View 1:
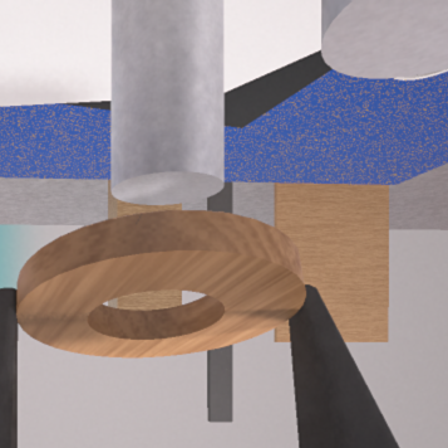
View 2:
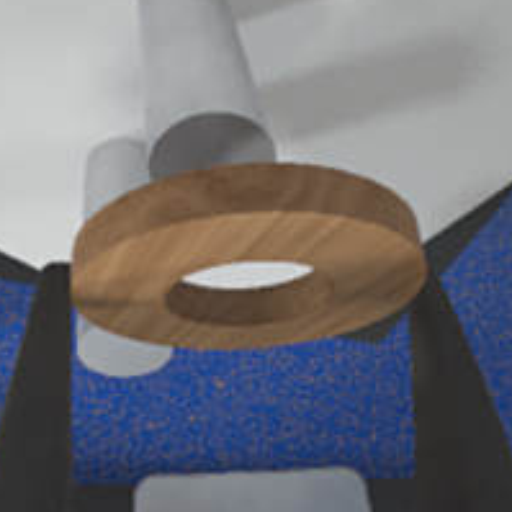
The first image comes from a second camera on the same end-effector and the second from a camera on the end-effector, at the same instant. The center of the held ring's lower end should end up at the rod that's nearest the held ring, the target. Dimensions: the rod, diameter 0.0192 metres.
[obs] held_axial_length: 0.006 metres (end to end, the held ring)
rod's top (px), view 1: [166, 190]
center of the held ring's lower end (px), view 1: [152, 285]
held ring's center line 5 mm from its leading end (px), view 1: [154, 312]
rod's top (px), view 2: [213, 165]
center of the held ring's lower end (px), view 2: [246, 255]
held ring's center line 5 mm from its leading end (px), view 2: [249, 290]
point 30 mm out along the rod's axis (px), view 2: [239, 326]
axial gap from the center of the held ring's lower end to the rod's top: 16.8 mm
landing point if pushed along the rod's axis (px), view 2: [230, 175]
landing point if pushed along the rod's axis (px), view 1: [152, 186]

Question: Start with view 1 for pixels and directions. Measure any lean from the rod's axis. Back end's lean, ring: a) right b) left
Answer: a

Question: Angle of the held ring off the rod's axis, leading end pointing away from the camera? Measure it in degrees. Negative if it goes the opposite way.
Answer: 18

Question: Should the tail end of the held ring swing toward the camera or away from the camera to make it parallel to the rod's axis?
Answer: away

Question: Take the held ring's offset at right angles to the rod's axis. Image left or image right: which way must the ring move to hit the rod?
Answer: Image right

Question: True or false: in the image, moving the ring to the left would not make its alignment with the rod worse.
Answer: False

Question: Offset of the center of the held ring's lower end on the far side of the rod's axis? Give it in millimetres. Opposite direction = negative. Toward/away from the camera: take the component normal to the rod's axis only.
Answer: -2.5

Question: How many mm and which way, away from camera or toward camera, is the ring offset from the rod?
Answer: 2.5 mm toward the camera.

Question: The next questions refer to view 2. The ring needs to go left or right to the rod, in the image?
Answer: Left
